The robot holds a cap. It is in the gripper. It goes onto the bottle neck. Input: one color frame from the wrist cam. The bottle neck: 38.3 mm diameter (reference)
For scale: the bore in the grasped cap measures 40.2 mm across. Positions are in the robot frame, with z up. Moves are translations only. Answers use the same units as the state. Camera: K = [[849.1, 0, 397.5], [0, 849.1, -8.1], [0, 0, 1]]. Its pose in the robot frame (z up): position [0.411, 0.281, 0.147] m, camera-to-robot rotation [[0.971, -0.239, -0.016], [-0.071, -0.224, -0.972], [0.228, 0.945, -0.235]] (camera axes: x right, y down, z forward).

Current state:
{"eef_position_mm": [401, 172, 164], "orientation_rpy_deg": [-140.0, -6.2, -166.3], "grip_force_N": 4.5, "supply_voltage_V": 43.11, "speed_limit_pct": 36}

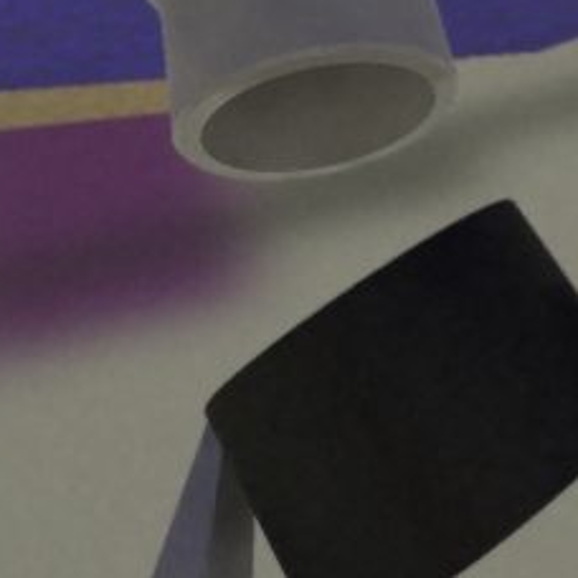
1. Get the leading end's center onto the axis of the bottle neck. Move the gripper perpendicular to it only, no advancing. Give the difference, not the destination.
[-1, 3, -1]
